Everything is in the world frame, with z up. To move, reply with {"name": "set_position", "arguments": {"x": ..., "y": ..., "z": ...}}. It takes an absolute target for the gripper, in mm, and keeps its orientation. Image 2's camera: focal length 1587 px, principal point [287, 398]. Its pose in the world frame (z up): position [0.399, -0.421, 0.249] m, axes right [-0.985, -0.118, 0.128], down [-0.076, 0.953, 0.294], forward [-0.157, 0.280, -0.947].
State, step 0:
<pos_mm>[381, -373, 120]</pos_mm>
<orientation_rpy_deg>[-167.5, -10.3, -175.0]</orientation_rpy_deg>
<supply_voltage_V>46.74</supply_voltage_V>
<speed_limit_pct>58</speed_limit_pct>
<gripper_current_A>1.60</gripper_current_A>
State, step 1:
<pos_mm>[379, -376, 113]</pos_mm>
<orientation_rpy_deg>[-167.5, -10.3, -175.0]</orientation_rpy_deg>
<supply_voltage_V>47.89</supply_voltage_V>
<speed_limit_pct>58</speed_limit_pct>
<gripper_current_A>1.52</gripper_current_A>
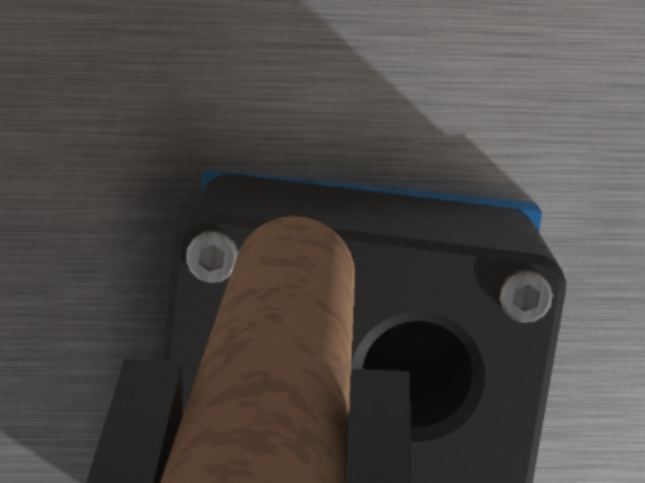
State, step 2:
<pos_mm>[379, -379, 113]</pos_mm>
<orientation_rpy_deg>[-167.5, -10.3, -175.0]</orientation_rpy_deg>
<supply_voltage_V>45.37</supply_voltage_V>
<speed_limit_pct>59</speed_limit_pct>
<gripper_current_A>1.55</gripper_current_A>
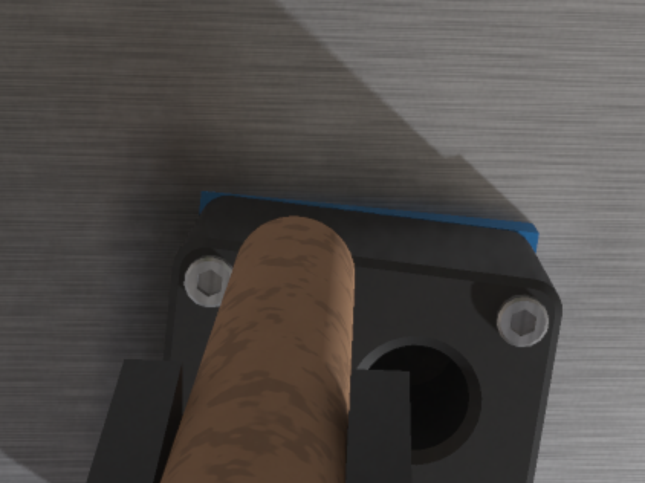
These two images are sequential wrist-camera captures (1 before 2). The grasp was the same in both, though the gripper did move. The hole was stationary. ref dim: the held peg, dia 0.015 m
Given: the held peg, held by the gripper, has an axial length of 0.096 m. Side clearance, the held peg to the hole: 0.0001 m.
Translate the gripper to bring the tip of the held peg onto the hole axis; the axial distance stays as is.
{"name": "set_position", "arguments": {"x": 361, "y": -360, "z": 116}}
